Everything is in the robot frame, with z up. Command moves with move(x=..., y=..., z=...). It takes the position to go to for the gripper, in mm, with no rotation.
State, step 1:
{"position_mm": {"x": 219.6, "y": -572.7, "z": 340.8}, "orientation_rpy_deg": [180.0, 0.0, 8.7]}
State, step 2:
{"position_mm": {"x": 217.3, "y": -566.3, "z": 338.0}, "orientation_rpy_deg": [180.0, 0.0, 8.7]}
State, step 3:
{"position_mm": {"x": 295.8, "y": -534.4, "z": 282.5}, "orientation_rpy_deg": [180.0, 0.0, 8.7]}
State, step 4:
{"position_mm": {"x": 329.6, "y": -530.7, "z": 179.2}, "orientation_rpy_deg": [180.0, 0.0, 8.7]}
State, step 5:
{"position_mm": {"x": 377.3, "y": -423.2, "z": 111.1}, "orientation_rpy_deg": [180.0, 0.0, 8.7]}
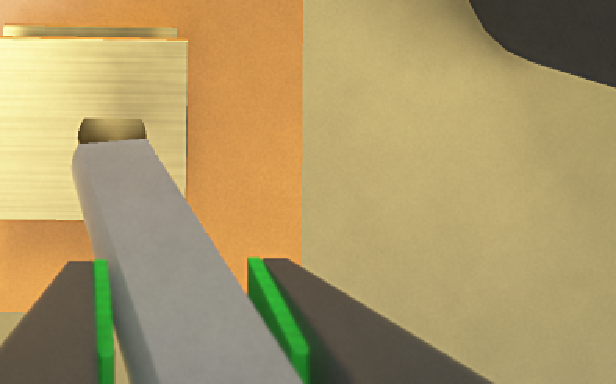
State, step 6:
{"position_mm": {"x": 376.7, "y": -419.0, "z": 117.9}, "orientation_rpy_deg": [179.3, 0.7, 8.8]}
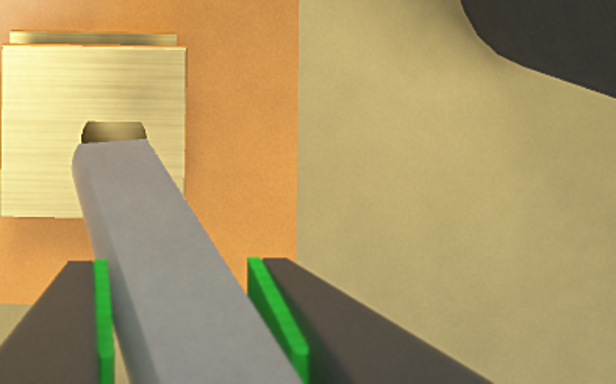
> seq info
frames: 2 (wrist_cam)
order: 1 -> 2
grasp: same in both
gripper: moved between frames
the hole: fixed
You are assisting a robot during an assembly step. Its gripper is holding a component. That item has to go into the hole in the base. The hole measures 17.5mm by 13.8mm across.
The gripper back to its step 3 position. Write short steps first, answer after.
Now at {"x": 376.7, "y": -419.0, "z": 117.9}
Move by {"x": -80.9, "y": -115.4, "z": 164.6}
x: 376.7 - 80.9 = 295.8
y: -419.0 - 115.4 = -534.4
z: 117.9 + 164.6 = 282.5
Final answer: move(x=295.8, y=-534.4, z=282.5)
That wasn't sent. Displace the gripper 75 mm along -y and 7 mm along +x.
move(x=383.7, y=-494.0, z=117.9)
